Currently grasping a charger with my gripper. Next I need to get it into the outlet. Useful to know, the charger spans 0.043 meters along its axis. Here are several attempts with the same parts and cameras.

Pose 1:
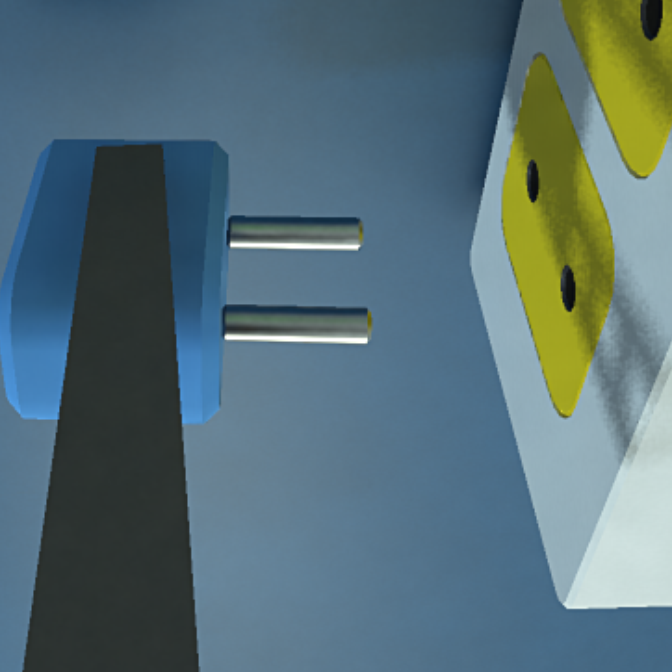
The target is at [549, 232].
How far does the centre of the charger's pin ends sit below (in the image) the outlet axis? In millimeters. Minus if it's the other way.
4.8
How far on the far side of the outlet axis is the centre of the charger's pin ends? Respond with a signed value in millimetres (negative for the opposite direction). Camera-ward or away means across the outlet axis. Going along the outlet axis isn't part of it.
-3.7
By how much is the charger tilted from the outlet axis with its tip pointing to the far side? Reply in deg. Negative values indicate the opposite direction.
-4
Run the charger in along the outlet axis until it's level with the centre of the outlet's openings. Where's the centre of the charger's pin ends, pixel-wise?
[560, 270]

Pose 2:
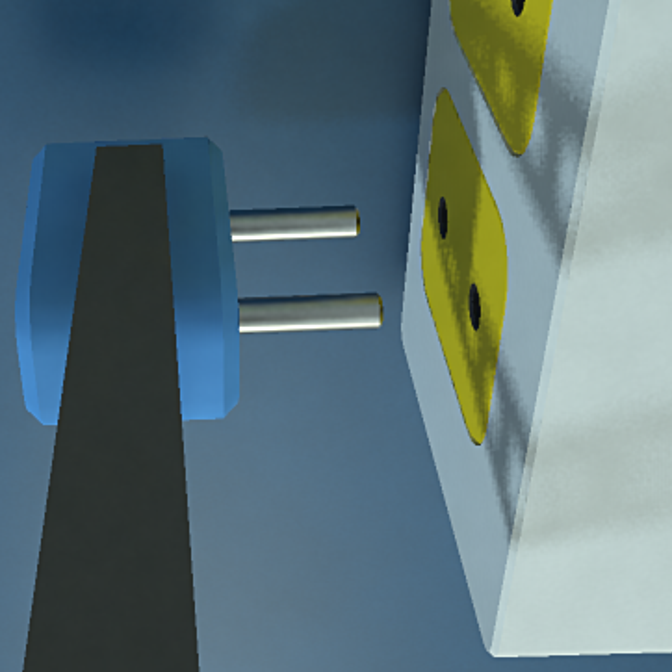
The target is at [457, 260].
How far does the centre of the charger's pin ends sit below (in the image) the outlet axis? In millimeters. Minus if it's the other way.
0.0
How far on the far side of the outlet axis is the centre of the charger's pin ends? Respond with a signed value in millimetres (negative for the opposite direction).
0.0
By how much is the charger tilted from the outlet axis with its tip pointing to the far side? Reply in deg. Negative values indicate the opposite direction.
0
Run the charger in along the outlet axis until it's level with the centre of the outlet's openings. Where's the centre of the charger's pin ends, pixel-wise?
[457, 260]

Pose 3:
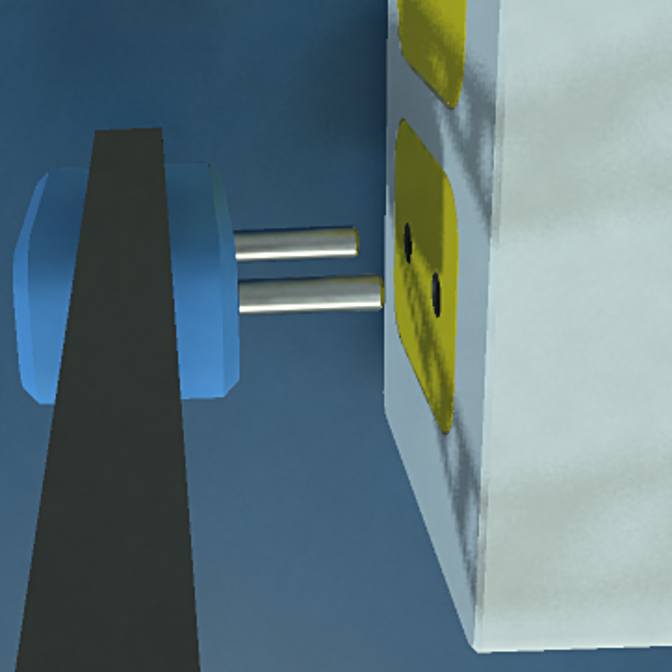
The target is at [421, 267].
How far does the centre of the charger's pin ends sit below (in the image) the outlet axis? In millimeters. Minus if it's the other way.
-0.6
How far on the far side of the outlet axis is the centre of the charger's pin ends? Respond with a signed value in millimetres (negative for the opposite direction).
-5.2
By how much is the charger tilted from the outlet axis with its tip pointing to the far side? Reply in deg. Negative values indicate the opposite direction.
1
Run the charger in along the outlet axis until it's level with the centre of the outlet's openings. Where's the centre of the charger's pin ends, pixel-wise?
[428, 262]

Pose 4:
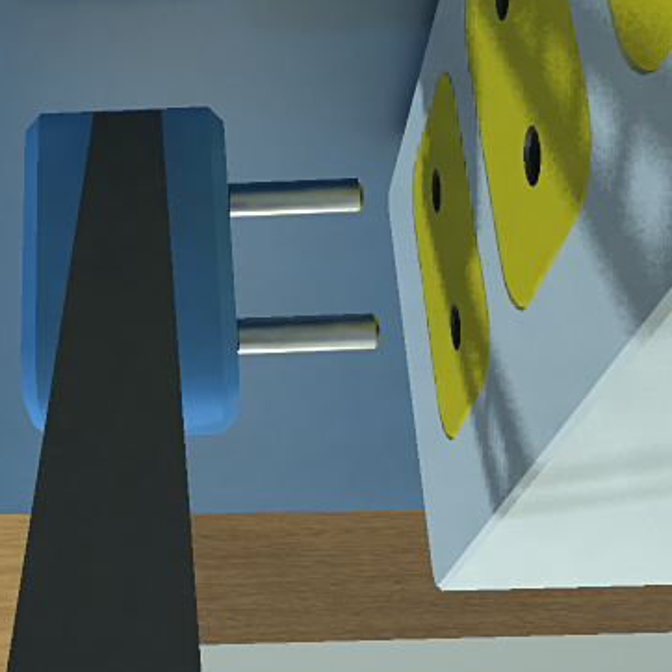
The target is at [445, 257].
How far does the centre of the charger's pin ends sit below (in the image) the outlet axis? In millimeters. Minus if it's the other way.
0.1
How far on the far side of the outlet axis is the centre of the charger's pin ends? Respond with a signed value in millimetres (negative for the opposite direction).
-0.1
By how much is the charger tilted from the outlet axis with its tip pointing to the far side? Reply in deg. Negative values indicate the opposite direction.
1
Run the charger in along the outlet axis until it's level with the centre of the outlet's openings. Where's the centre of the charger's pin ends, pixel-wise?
[445, 258]

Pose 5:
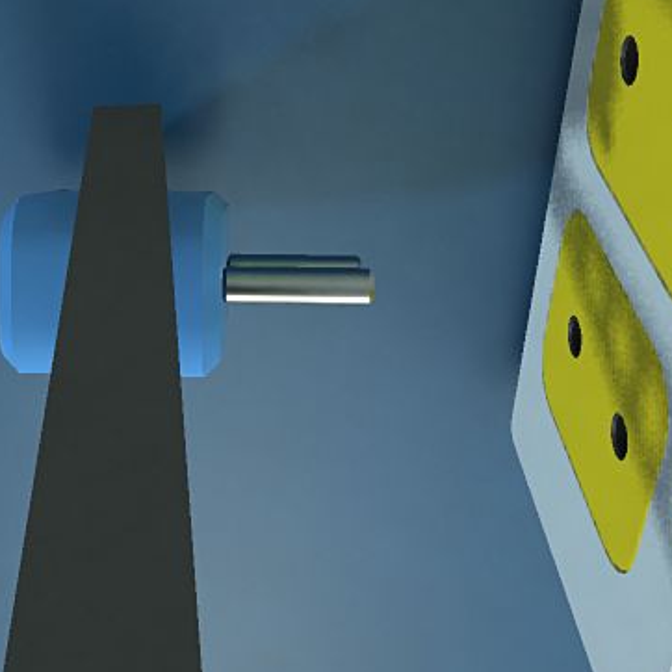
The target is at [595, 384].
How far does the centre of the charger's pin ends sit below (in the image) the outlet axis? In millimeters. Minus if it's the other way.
-14.2
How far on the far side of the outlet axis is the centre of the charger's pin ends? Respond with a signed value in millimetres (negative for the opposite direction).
-5.1
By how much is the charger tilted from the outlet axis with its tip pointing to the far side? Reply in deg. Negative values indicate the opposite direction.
-4
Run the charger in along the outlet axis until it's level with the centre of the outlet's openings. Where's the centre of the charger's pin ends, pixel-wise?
[602, 269]

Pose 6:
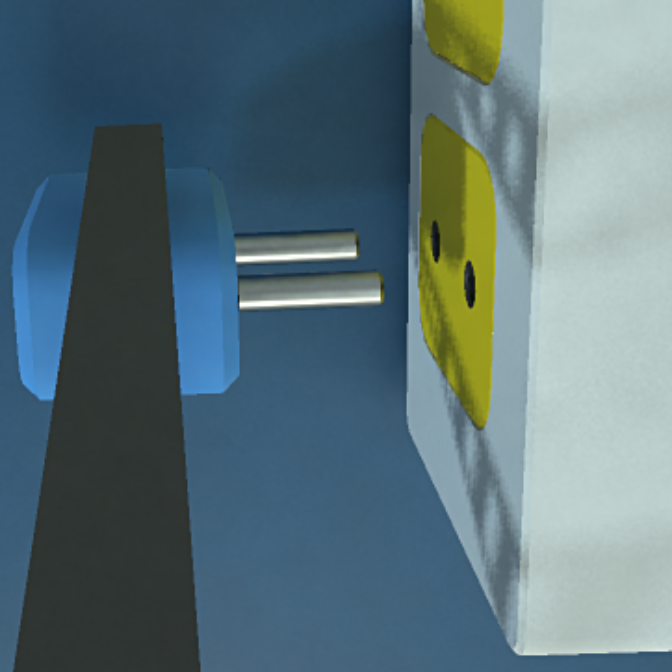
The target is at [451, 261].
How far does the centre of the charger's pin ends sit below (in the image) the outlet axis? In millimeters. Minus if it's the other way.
0.0
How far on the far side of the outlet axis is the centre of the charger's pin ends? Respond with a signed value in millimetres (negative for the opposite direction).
0.0
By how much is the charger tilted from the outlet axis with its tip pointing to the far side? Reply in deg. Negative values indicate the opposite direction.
0
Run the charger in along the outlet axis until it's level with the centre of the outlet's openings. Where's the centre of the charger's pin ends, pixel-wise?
[451, 261]

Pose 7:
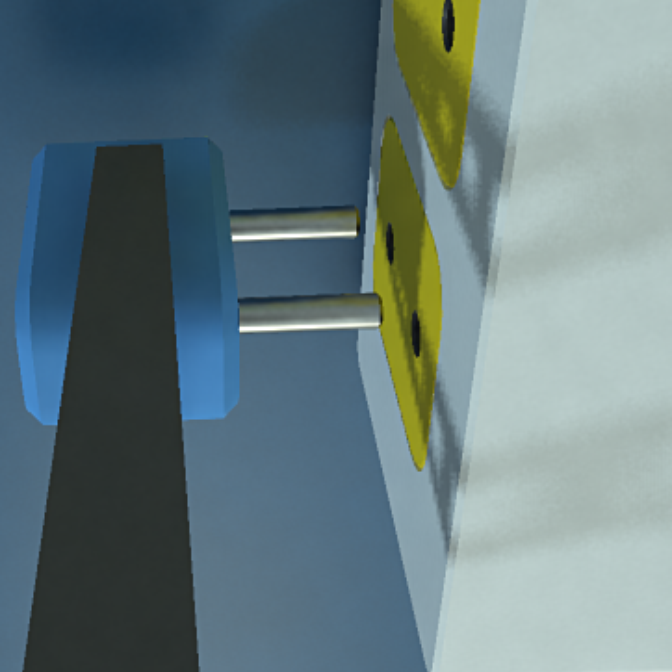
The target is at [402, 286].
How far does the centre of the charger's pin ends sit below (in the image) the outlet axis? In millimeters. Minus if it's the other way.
-3.1
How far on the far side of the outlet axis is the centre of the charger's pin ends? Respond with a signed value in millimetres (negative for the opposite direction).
-1.7
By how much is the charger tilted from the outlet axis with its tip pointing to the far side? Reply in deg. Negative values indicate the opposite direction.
0
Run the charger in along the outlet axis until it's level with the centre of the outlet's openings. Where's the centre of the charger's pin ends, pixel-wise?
[403, 262]

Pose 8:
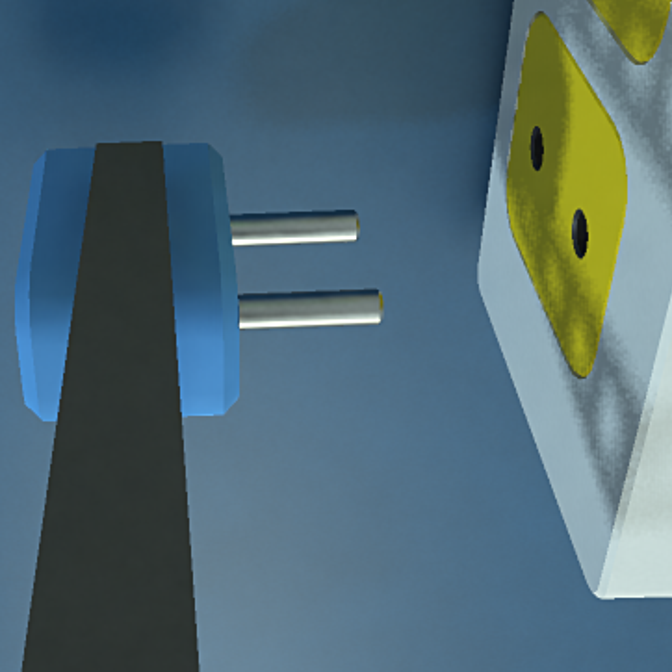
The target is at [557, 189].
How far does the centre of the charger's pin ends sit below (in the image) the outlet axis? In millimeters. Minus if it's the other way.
8.3
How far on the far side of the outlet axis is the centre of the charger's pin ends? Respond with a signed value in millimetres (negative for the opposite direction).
5.6
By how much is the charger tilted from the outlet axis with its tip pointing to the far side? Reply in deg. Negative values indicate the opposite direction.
0
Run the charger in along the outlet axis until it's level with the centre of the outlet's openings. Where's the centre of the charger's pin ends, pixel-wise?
[545, 257]
